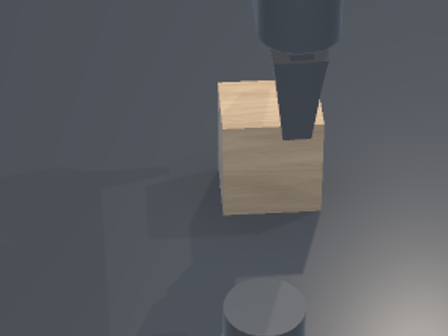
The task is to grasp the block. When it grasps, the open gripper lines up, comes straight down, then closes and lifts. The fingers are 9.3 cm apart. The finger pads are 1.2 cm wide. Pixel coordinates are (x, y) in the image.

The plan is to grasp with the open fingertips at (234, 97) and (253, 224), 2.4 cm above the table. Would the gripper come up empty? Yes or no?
No
